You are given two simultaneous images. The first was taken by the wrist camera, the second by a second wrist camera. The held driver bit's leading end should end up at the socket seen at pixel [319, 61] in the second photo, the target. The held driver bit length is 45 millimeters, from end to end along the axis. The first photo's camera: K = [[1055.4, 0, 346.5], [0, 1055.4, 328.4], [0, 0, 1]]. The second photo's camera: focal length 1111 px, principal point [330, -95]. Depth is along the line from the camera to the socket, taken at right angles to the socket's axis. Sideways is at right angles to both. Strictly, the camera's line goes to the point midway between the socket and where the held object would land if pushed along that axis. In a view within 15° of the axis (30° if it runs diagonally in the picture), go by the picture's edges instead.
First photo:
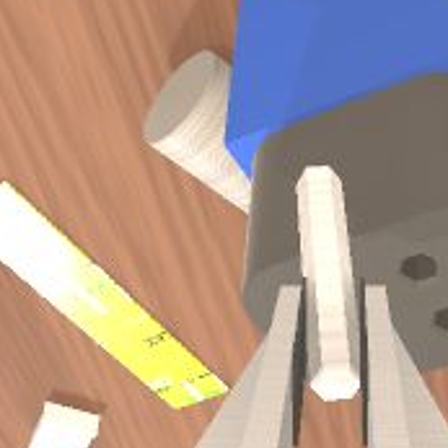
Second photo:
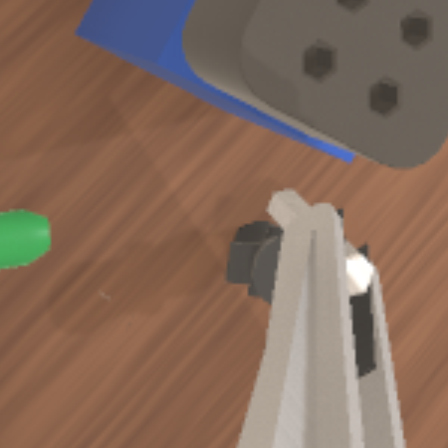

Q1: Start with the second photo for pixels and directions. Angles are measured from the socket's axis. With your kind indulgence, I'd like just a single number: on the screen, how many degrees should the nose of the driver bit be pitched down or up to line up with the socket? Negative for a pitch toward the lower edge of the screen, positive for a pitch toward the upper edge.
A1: -4°
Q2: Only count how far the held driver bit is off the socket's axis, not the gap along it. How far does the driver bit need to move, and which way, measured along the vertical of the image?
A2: 28.1 mm toward the top
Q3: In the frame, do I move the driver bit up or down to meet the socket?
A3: up
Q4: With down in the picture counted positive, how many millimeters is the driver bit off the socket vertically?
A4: 28.1 mm
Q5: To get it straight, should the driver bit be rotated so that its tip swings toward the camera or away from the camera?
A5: Toward the camera
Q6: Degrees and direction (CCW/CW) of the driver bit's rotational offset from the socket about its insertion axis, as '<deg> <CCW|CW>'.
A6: 23 CW
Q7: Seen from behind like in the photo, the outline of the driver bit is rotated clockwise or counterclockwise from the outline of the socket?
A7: clockwise
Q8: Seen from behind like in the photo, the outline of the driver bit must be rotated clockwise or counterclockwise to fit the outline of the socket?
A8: counterclockwise
